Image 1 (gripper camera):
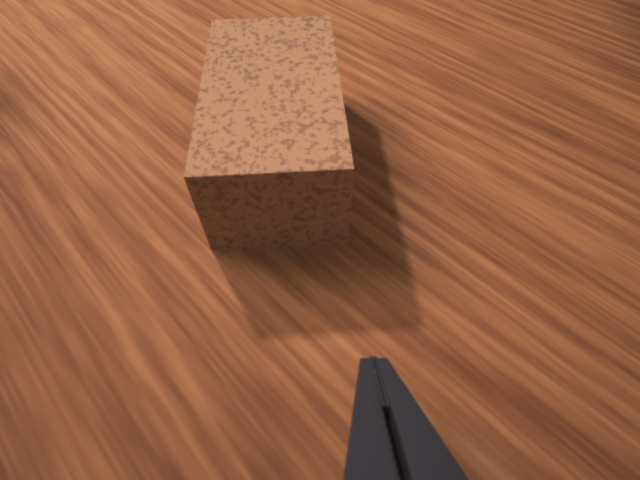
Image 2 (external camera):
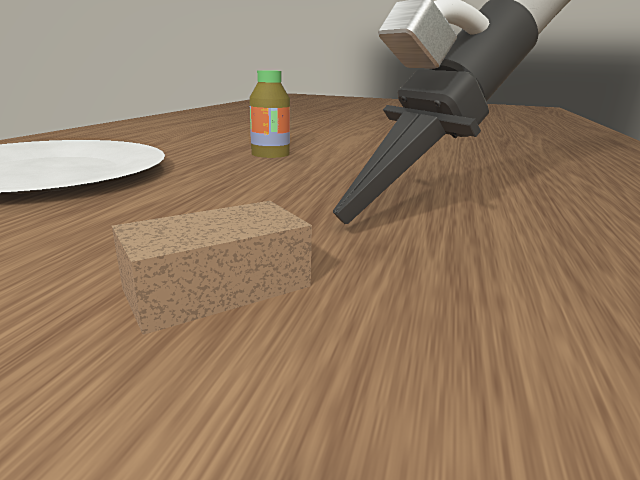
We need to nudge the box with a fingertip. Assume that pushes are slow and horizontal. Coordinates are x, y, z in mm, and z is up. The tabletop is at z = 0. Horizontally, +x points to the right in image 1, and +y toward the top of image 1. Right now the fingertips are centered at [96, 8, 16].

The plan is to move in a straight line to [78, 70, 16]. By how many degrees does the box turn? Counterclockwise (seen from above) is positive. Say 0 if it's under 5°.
0

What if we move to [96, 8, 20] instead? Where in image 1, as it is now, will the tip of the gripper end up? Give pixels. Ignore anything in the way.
[374, 374]

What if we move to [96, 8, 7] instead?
[369, 390]

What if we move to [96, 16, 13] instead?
[369, 352]

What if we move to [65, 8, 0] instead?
[258, 397]

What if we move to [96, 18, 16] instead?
[369, 341]
